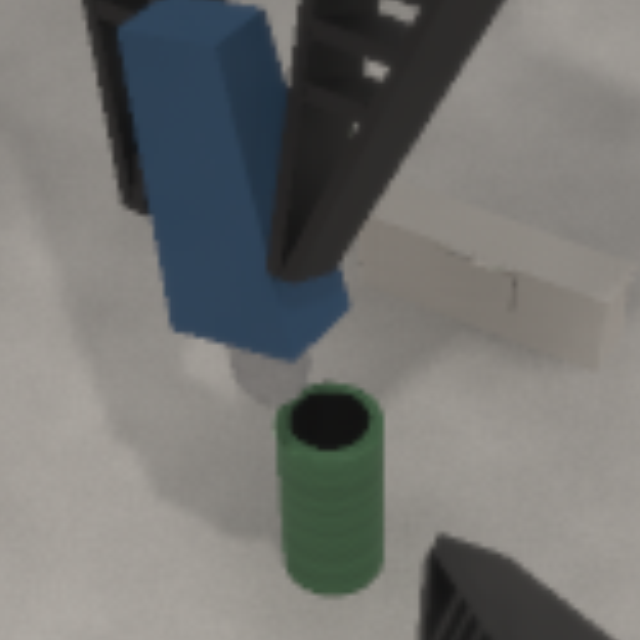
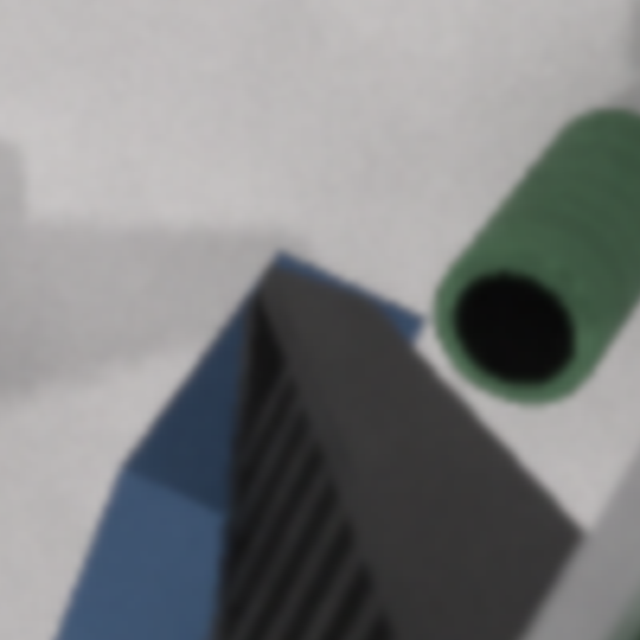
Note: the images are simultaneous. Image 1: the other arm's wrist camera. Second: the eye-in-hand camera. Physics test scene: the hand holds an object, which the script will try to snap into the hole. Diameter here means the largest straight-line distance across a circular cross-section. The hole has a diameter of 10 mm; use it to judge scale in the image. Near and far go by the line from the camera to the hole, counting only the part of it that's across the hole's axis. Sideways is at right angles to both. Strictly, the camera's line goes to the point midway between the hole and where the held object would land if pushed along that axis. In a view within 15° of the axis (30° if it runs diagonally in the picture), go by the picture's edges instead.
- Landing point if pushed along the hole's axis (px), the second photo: [409, 270]
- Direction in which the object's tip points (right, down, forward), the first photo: [0.16, 0.72, 0.68]
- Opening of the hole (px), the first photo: [329, 419]
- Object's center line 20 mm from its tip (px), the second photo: [269, 440]
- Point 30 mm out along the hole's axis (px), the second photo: [363, 534]
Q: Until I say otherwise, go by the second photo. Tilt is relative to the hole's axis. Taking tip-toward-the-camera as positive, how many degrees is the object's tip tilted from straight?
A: -13.5 degrees
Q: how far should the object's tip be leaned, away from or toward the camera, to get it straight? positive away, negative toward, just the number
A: -13.5°
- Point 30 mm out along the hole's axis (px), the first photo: [322, 231]
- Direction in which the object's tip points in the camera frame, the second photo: [0.29, -0.29, 0.91]
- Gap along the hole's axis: 13 mm
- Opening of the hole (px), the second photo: [514, 329]
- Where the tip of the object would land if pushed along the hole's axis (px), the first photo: [282, 464]
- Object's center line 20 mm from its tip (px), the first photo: [242, 239]
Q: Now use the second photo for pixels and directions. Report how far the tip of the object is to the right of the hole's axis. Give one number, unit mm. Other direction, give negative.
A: -9
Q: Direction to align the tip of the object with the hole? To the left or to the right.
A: Right
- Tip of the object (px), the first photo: [277, 390]
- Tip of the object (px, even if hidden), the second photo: [345, 347]
